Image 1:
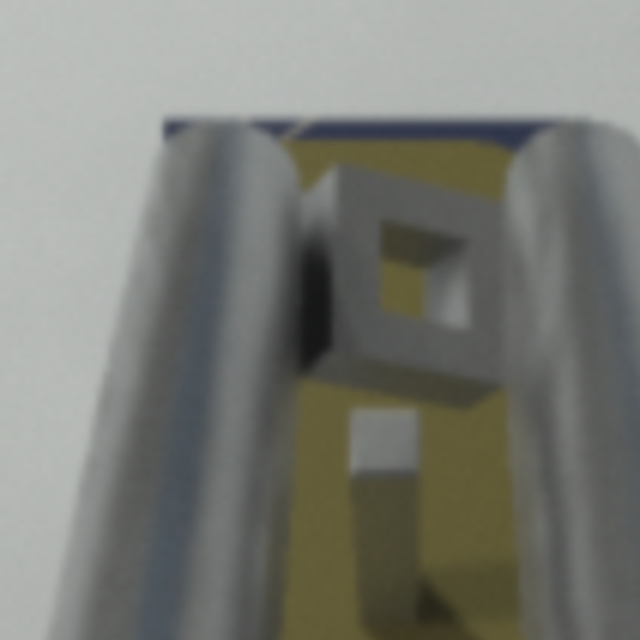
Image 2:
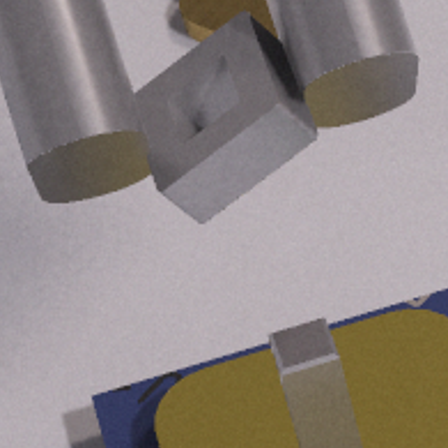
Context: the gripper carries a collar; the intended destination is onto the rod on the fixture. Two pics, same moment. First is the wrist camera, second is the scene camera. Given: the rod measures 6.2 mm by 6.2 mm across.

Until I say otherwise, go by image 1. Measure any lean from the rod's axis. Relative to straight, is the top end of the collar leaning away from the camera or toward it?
It leans 3 degrees toward the camera.
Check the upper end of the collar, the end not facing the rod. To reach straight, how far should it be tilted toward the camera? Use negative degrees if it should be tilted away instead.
-3°
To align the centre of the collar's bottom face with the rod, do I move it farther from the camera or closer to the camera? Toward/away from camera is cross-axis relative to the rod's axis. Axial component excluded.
farther
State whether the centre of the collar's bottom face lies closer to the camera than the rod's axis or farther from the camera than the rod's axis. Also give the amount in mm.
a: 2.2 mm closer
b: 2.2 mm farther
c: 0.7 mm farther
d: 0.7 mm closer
d
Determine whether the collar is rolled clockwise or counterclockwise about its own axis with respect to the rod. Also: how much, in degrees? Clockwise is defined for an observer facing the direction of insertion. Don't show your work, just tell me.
0°
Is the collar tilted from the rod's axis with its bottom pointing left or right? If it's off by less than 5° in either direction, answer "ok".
left
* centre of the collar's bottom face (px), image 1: [384, 304]
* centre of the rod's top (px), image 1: [385, 442]
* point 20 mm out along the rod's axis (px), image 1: [383, 348]
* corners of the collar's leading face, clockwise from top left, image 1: [298, 194], [469, 235], [470, 413], [292, 378]
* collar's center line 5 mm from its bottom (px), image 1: [415, 280]
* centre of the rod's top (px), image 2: [302, 343]
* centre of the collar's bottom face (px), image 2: [244, 135]
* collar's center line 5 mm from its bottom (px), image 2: [211, 107]
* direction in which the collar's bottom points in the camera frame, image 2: [0.47, 0.47, 0.75]
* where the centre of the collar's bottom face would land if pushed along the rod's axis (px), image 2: [299, 338]
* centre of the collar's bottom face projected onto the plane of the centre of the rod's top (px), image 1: [387, 449]
